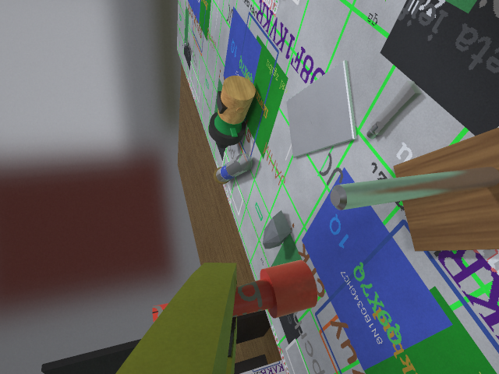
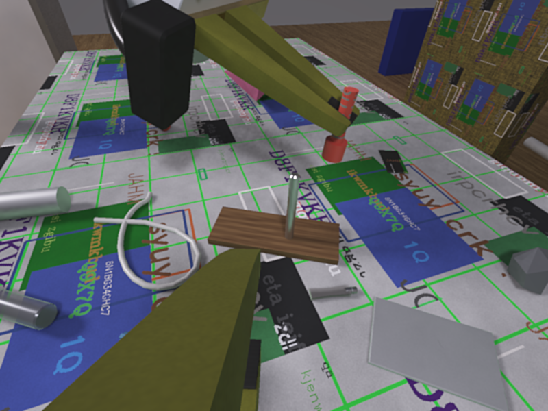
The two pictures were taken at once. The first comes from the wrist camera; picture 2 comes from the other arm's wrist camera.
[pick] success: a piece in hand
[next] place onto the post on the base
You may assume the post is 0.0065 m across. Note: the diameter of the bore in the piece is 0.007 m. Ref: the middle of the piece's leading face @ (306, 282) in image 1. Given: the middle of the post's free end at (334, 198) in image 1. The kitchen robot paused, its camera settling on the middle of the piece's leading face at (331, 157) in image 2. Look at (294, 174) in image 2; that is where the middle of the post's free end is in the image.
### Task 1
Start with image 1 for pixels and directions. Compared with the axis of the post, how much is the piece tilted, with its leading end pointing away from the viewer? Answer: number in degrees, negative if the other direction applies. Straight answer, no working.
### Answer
-5

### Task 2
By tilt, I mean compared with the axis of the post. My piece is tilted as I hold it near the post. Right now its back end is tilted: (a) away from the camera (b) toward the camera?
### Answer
a

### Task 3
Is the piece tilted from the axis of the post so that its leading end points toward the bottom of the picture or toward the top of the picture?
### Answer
Up

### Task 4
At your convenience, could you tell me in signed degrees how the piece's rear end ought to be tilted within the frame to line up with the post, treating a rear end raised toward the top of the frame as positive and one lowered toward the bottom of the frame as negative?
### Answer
+2°

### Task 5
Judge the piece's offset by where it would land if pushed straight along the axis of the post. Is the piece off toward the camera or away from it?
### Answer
away

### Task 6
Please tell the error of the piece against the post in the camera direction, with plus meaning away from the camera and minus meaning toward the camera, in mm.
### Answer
+22.9 mm

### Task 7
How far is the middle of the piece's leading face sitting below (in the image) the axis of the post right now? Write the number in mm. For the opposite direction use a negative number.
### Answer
20.9

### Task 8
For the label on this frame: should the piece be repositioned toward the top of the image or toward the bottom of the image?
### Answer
Top
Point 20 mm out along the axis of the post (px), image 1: (261, 208)
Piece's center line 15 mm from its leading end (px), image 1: (259, 295)
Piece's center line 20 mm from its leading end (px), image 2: (339, 129)
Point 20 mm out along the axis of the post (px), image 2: (297, 145)
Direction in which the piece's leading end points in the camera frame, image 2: [-0.11, 0.75, 0.65]
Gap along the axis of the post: 1.1 mm
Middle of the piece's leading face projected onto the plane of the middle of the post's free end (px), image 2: (331, 158)
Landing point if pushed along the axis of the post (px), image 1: (310, 282)

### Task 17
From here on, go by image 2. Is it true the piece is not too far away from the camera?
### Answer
No

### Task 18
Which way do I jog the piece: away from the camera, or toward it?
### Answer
toward

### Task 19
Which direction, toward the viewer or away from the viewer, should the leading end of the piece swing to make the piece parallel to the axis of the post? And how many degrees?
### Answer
2 degrees away

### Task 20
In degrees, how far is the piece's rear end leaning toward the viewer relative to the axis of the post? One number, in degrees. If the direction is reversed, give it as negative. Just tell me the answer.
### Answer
-2
